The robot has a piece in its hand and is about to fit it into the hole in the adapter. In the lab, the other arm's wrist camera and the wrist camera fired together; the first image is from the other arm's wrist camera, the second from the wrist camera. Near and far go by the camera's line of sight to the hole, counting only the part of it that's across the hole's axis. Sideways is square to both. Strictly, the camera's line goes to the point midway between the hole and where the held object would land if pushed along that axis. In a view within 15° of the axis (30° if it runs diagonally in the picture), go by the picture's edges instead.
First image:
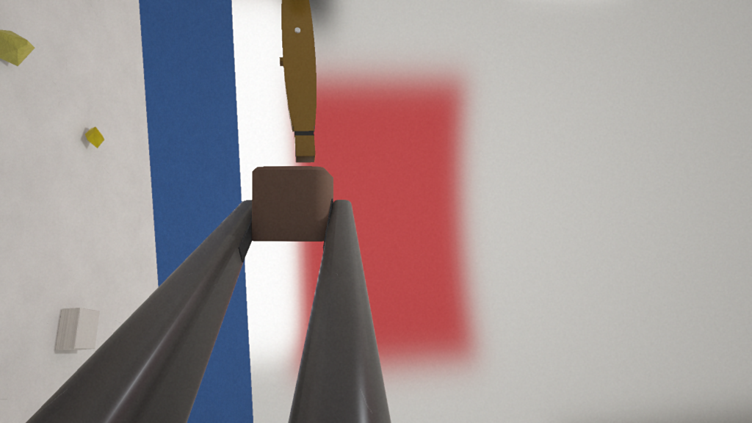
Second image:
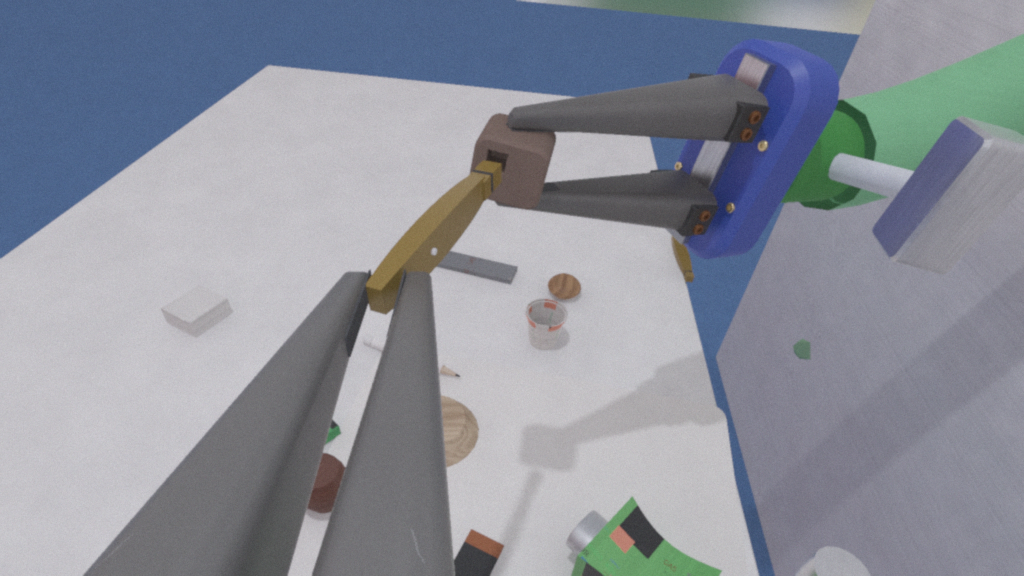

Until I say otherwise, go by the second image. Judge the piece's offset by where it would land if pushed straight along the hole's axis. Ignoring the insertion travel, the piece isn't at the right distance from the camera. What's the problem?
It's too far from the camera.
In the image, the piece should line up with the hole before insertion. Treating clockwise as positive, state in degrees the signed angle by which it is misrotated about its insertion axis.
-12°
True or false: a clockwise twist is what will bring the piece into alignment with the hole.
True
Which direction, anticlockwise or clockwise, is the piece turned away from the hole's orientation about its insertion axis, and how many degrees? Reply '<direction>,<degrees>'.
anticlockwise,12
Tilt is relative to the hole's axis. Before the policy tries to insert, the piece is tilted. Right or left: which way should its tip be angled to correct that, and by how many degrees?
Left, 10 degrees
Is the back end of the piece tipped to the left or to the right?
left
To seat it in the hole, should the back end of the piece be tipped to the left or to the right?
right
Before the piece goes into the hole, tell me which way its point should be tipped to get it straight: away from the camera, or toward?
Away
